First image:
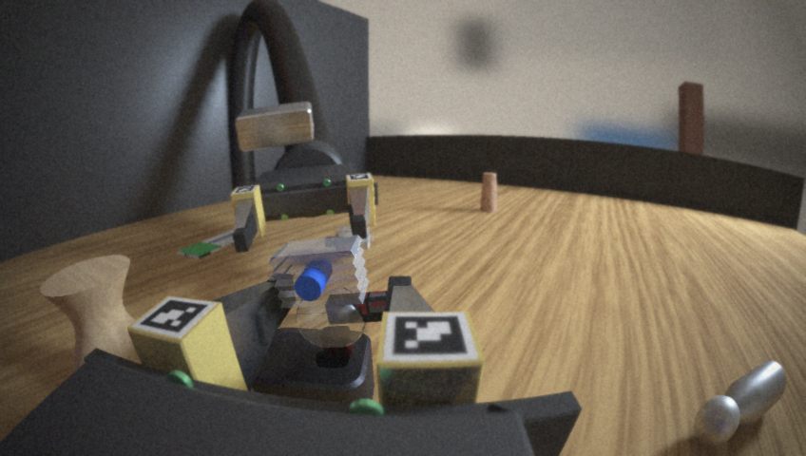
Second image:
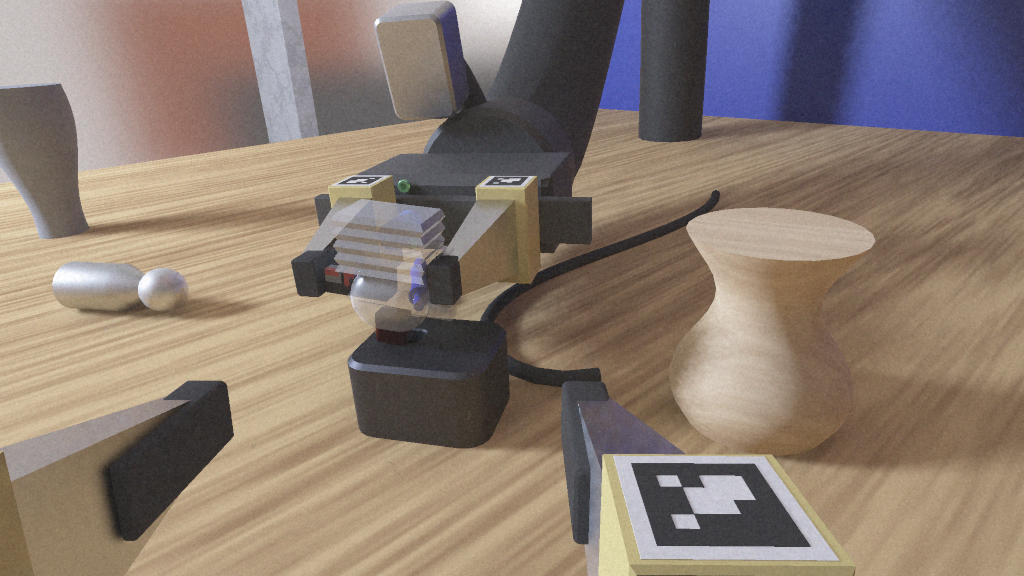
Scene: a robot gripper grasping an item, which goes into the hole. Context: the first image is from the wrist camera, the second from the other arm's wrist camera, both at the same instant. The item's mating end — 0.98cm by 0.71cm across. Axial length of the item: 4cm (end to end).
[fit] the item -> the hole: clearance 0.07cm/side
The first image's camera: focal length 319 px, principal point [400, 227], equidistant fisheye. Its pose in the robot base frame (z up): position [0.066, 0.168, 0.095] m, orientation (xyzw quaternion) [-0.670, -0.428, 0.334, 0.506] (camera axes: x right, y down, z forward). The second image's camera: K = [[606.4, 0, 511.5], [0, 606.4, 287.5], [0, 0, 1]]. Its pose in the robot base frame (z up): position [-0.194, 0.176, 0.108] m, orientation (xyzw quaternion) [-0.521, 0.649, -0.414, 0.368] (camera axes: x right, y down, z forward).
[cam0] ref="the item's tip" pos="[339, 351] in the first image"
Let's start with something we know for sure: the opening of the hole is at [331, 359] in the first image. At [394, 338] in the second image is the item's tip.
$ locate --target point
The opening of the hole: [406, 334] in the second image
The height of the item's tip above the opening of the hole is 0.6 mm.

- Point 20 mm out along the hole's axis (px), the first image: [324, 310]
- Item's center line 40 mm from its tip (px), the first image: [315, 246]
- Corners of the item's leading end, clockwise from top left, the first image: [329, 346], [353, 345], [350, 356], [325, 357]
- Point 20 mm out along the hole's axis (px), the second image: [398, 274]
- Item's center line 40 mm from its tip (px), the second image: [389, 211]
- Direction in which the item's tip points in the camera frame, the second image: [-0.05, 0.91, 0.41]
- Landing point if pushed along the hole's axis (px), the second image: [394, 340]
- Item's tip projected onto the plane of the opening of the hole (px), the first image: [339, 352]

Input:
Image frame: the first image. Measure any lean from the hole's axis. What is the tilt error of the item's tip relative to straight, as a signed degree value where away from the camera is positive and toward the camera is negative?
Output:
-2°

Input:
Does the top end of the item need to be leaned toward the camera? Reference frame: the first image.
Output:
Yes

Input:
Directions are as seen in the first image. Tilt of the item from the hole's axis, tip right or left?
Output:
Right

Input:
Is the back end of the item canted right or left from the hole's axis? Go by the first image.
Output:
Left

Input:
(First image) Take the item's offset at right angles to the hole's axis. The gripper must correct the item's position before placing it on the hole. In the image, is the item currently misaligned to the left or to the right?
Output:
To the right

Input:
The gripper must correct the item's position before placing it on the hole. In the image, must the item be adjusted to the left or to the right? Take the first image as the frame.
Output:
To the left

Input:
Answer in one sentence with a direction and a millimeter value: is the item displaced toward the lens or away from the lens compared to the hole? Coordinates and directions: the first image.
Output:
It is displaced 3 mm away from the lens.

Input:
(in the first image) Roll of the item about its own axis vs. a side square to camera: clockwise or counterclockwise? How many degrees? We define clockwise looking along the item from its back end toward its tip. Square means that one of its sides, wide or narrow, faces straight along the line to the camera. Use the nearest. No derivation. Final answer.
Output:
Clockwise, 19°

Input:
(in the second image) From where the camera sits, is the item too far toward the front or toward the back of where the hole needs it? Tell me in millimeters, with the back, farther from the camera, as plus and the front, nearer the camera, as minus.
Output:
-3 mm

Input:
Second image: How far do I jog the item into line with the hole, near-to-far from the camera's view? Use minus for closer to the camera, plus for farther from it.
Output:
+3 mm

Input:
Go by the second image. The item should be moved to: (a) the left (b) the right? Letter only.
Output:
b
